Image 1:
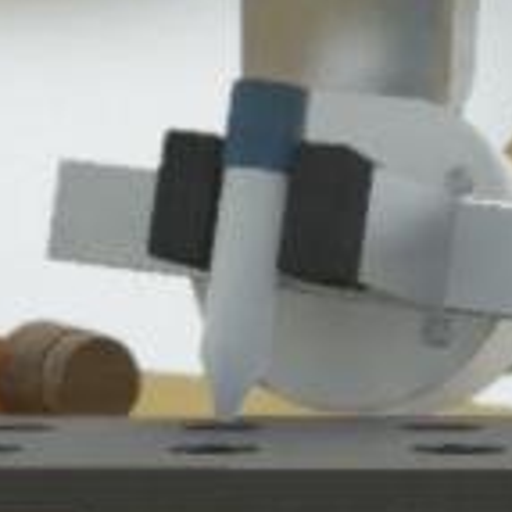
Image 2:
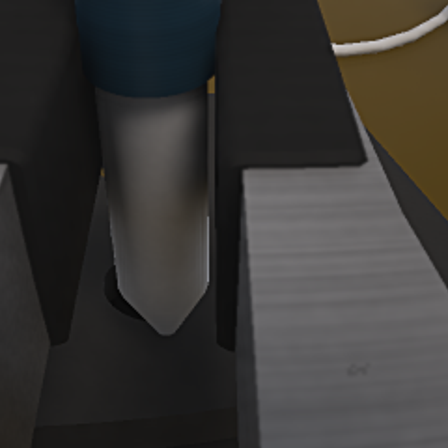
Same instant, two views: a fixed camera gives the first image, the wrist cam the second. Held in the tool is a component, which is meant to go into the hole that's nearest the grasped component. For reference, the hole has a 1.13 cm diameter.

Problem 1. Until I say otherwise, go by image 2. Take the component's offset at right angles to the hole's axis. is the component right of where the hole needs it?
yes
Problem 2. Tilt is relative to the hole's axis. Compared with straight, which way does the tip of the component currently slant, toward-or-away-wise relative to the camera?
Away from the camera
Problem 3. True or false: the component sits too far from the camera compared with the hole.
False
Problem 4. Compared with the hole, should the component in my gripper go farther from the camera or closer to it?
It should go farther from the camera.
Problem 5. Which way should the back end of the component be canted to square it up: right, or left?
It should be canted right.
